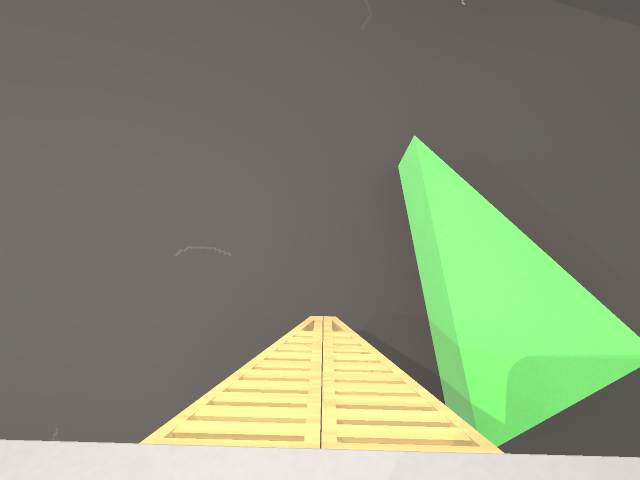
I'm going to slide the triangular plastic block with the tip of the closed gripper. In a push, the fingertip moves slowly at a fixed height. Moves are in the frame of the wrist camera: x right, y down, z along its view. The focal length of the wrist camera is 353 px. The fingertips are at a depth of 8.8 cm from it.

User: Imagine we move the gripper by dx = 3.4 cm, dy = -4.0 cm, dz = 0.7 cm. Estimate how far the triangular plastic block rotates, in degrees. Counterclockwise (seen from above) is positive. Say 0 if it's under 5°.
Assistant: -28
